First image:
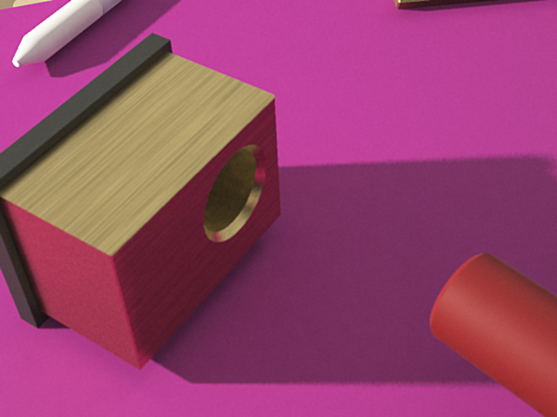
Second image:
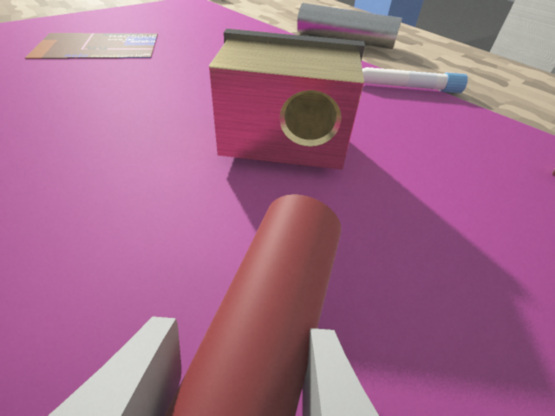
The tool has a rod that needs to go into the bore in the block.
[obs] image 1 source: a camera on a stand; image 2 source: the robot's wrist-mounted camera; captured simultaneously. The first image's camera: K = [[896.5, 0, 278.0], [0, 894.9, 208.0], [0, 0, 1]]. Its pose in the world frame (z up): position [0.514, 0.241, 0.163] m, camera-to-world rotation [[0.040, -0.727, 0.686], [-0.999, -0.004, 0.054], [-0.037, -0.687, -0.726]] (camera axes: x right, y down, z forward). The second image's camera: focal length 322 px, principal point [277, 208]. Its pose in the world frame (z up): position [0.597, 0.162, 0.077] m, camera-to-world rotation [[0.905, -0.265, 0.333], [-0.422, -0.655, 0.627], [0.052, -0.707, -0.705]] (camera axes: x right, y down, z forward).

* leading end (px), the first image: [458, 291]
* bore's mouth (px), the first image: [236, 194]
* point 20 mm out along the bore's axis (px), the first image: [306, 227]
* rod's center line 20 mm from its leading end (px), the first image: [537, 346]
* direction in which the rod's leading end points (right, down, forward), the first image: [-0.70, -0.50, 0.51]
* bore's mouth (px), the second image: [310, 119]
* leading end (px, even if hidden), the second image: [304, 220]
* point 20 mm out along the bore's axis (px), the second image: [307, 147]
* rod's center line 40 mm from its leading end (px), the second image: [252, 360]
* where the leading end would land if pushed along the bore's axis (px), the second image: [312, 118]
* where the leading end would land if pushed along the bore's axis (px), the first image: [238, 189]
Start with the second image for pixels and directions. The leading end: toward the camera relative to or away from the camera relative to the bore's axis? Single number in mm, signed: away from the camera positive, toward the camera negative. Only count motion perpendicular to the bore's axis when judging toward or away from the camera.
-1
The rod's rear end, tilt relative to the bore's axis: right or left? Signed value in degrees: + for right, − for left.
-12
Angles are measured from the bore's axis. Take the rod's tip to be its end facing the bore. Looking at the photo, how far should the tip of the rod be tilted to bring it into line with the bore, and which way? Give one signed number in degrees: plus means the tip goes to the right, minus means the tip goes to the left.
-12°
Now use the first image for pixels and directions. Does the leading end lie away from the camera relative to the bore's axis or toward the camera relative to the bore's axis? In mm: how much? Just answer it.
0 mm
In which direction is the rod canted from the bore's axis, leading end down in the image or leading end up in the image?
up
